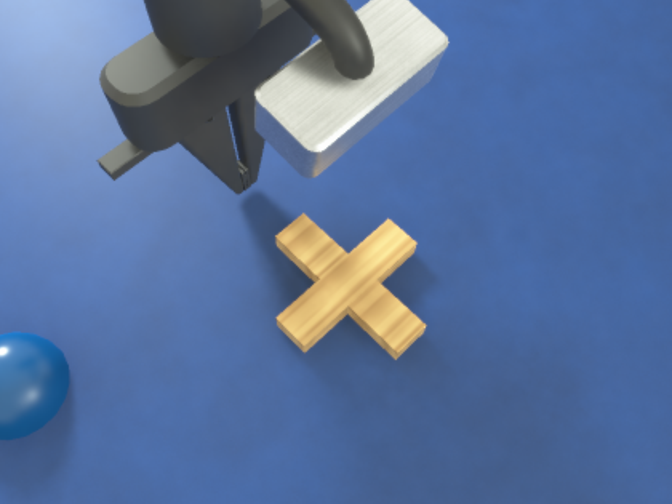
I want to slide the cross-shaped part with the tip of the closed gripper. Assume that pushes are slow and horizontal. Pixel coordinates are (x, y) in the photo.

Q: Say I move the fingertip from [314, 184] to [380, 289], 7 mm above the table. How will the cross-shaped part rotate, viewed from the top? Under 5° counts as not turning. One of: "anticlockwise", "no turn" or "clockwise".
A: clockwise

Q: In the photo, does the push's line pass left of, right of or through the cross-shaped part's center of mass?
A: Right of it

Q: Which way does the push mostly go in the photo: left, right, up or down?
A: down
